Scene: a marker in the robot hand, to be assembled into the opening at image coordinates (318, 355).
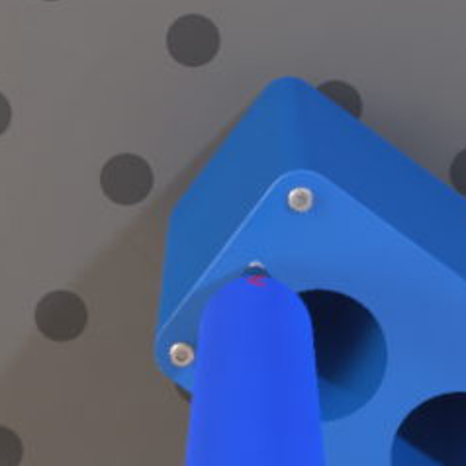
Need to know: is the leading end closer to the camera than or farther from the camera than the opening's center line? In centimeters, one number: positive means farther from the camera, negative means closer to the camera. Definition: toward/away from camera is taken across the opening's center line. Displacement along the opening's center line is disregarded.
-1.9
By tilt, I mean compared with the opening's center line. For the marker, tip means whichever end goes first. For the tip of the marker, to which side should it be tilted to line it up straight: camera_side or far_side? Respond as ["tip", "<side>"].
["tip", "camera_side"]
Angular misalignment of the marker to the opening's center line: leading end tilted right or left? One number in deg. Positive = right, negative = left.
1
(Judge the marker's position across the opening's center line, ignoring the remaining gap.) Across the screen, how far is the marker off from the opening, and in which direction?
10 mm to the left
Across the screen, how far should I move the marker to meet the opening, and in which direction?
10 mm to the right
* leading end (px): (256, 265)
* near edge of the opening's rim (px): (313, 289)
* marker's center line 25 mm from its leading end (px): (255, 325)
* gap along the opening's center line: 0.2 cm
